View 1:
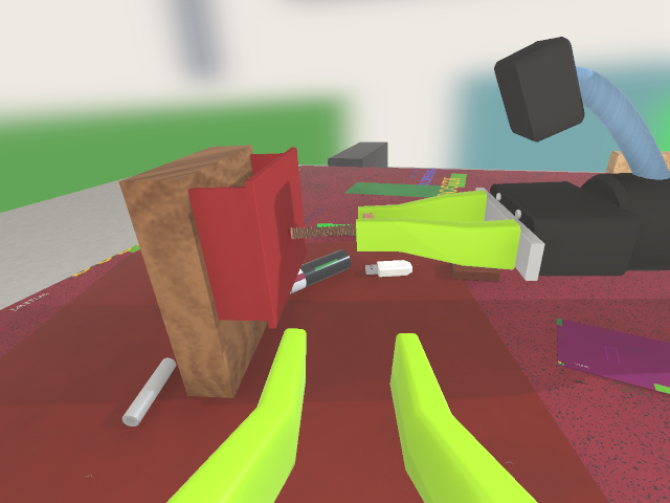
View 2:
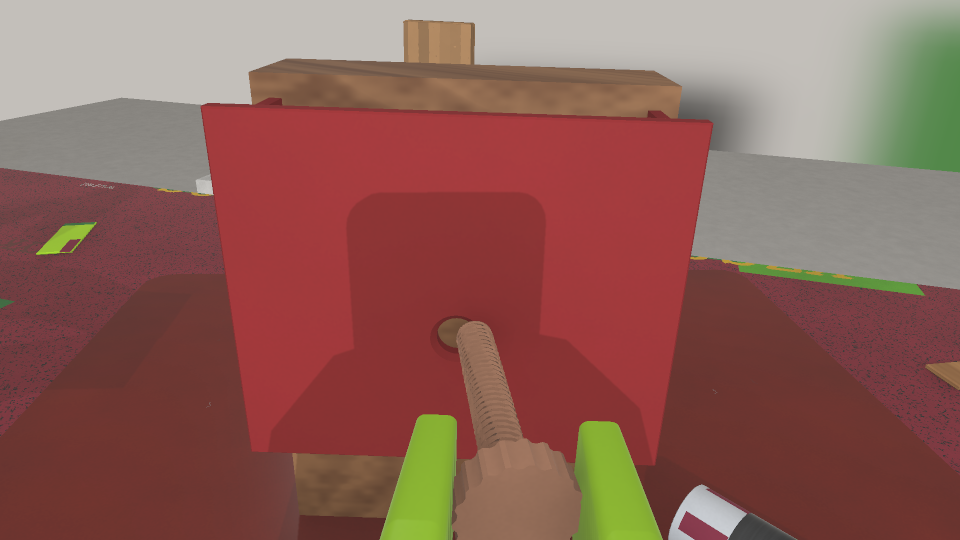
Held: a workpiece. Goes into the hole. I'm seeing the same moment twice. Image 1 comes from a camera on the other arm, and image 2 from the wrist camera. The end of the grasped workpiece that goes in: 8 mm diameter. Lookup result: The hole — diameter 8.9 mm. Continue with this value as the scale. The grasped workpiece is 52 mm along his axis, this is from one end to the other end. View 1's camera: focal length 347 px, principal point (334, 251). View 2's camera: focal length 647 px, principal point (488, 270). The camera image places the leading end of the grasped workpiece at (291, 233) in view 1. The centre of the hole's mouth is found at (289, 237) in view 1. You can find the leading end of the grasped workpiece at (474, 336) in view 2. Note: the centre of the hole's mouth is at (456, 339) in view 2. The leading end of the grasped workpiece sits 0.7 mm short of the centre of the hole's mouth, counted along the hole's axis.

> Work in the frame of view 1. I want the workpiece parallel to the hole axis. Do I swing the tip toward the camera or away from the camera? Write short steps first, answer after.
If it were straight, the workpiece would be seen about 76° from end-on
It's seen about 84° from end-on
Its back end leans 84 - 76 = 8° away from the camera, so its tip points toward the camera
Answer: Away

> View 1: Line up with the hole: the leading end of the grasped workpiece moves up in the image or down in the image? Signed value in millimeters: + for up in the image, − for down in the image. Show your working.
Tip at (291, 233), hole at (289, 237)
Gap along the axis ≈ 0.7 mm
Pushed straight in, it lands at (290, 233)
Its miss has a component of 4.3 px up in the image
Scale that way ≈ 1.58 px/mm
Offset = 4.3 / 1.58 = 2.7 mm
Answer: -2.7

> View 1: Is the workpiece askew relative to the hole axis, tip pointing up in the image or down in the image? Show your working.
Tip at (291, 233)
30 mm back along its center line: (338, 230)
If it were straight, that would be at (338, 233)
The difference has a component of 3.0 px up in the image
At about 1.58 px/mm, that's 3.0 / 1.58 = 1.9 mm
Its back end leans asin(1.9 / 30) = 4° that way, so its tip points down in the image
Answer: Down

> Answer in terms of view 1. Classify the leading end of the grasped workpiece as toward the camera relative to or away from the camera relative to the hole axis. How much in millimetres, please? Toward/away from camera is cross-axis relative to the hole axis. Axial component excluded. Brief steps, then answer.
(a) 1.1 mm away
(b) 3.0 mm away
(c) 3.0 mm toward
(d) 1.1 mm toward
View 1: tip at (291, 233), hole at (289, 237)
View 2: tip at (474, 336), hole at (456, 339)
Let g be the gap along the axis, d the offset away from view 1's camera, and s the offset downward in view 1
s ≈ -2.7 mm
In view 1 it looks 1.4 mm out along the axis: 0.97 g + 0.25 d = 1.4
In view 2 it looks 3.7 mm across the axis (right is positive): 0.95 d - 0.3 s = 3.7
Solving: g = 0.7 mm, d = 3.0 mm
Answer: b
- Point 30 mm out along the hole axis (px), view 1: (336, 237)
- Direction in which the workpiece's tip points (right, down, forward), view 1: [-1.00, 0.07, -0.02]
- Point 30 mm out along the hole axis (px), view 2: (446, 425)
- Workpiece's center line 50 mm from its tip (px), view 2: (516, 506)
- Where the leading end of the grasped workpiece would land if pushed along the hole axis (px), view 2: (474, 334)
